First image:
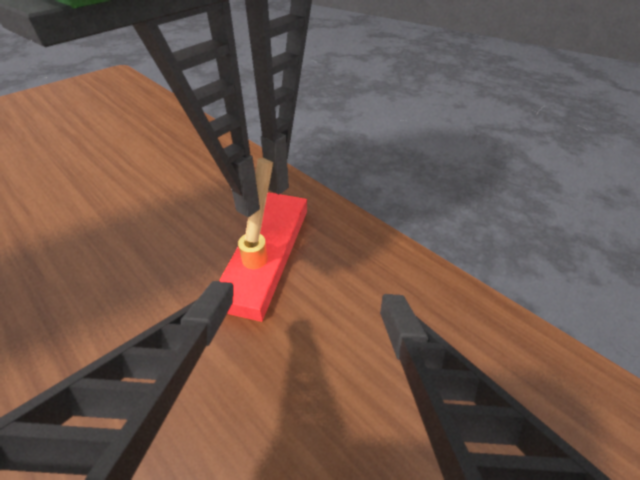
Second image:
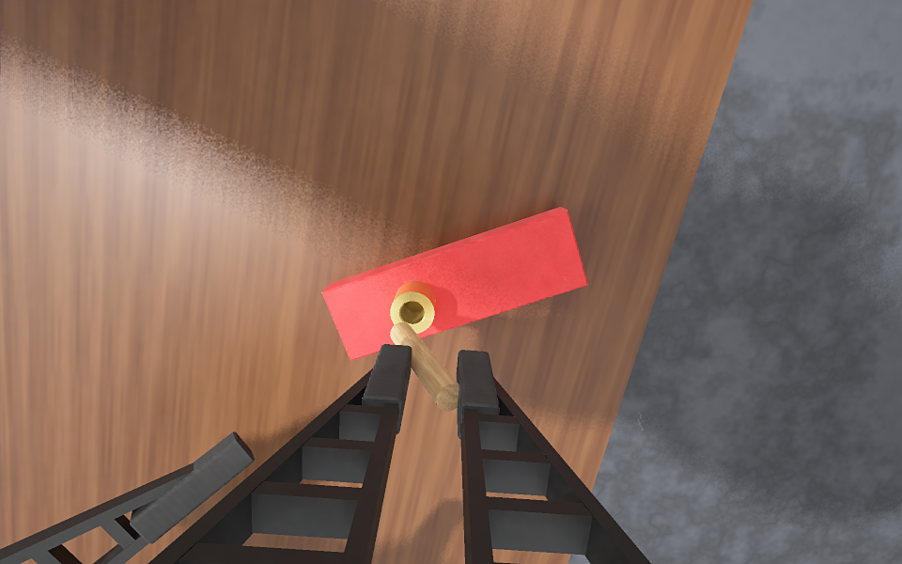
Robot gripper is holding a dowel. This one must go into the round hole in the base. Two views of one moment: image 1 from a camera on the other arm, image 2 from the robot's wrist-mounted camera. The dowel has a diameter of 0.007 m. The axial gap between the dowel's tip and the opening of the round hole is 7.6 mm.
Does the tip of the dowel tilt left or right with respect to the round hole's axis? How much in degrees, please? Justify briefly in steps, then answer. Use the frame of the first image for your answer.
Tip at [252, 238]
30 mm back along its center line: [261, 184]
If it were straight, that would be at [243, 192]
The difference has a component of 19.2 px right
At about 2.19 px/mm, that's 19.2 / 2.19 = 8.8 mm
Its back end leans asin(8.8 / 30) = 17° that way, so its tip points left
Answer: 17° left

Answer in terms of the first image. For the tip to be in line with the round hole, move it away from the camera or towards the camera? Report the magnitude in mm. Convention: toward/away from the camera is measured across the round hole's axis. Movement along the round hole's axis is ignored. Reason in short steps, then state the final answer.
The first image: tip at [252, 238], round hole at [251, 242]
The second image: tip at [401, 332], round hole at [412, 313]
Let g be the gap along the axis, d the offset away from the first image's camera, and s the offset to the right in the first image
s ≈ 0.5 mm
In the first image it looks 1.8 mm out along the axis: 0.69 g + 0.72 d = 1.8
In the second image it looks 6.7 mm out along the axis: 0.32 g - 0.83 d + 0.45 s = 6.7
Solving: g = 7.7 mm, d = -4.8 mm
Answer: 4.8 mm away

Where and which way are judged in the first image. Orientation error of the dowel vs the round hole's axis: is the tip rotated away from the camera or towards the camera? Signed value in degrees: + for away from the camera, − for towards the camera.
-13
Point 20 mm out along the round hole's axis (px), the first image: [246, 214]
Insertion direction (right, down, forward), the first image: [-0.02, 0.69, 0.73]
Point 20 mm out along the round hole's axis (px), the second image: [406, 335]
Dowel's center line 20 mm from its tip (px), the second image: [421, 359]
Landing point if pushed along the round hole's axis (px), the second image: [403, 324]
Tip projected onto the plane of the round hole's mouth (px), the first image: [253, 248]
